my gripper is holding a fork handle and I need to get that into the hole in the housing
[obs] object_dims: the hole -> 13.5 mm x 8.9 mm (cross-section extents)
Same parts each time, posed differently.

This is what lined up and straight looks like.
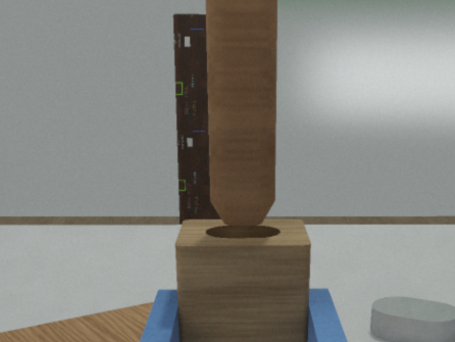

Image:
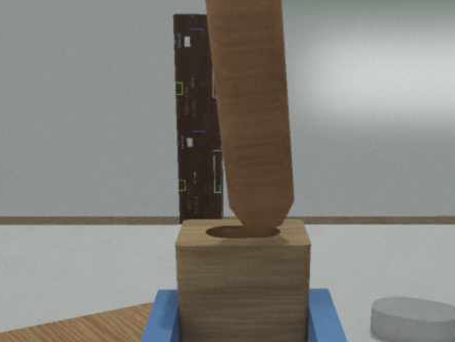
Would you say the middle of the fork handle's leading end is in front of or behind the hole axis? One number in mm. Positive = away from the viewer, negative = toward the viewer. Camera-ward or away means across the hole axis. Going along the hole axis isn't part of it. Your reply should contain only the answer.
-1.9
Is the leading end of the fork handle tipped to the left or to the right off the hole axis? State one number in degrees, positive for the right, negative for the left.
+5
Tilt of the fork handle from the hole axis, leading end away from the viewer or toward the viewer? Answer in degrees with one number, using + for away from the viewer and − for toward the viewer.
+7
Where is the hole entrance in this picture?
[243, 231]

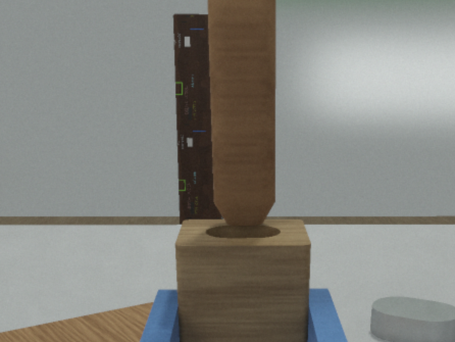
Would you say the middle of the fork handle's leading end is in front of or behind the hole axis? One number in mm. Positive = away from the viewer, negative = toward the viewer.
+5.7
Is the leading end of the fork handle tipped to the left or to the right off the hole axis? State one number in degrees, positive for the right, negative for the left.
+1
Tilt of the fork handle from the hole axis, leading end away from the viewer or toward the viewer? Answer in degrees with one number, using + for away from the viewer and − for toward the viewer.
0
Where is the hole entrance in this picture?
[243, 231]

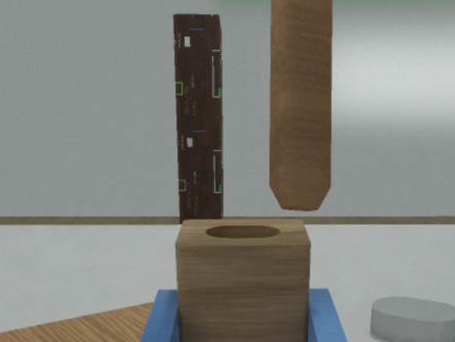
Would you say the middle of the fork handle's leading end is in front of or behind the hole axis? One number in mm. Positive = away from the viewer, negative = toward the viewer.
+0.5
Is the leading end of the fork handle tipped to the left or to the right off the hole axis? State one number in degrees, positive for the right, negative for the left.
0
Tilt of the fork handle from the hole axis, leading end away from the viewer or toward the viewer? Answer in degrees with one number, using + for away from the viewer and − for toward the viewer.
-21
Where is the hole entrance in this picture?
[243, 231]
